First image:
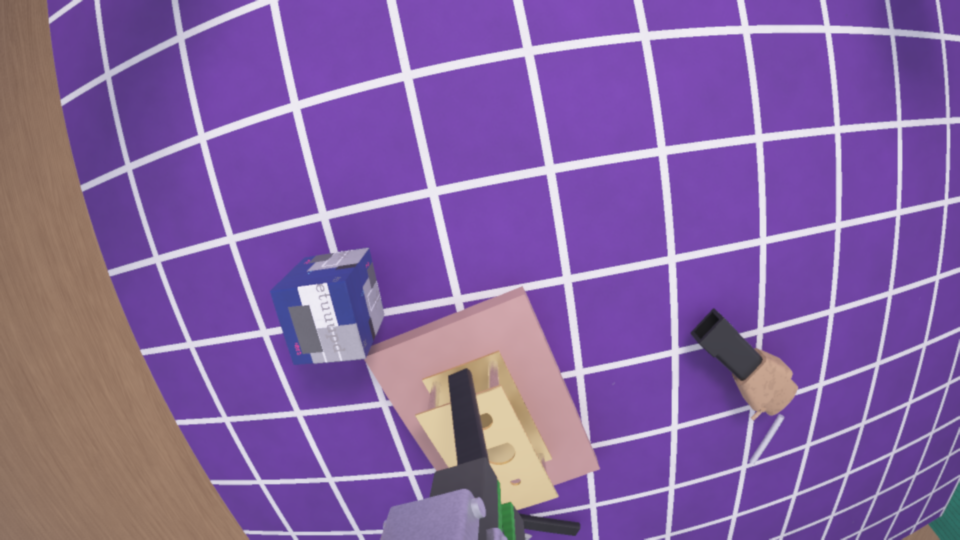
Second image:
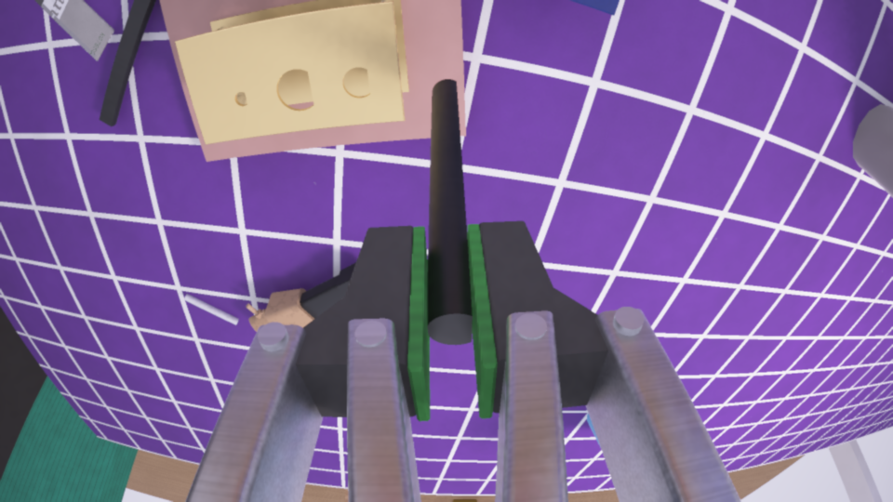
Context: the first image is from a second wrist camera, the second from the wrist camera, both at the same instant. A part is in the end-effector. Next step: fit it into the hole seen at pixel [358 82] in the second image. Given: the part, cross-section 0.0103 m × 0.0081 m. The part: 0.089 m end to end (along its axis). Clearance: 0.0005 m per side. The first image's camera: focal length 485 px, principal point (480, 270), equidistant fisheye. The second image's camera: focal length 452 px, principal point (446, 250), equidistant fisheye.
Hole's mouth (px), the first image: (480, 421)
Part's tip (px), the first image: (460, 377)
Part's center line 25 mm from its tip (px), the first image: (465, 411)
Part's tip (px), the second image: (447, 93)
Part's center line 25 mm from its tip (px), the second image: (449, 133)
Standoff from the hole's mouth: 6.9 mm
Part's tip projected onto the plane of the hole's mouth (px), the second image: (447, 86)
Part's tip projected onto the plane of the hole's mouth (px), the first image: (460, 368)
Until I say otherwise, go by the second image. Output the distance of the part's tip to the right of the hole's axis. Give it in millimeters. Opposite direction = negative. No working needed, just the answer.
+29.5
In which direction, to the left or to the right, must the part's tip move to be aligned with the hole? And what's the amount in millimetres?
Left, 29.5 mm
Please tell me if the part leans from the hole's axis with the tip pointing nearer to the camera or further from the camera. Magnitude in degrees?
Nearer, 7°
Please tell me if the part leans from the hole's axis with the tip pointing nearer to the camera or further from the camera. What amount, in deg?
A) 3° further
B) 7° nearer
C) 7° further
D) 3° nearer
B
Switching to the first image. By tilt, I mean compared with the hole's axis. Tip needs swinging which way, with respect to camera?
Toward the camera.
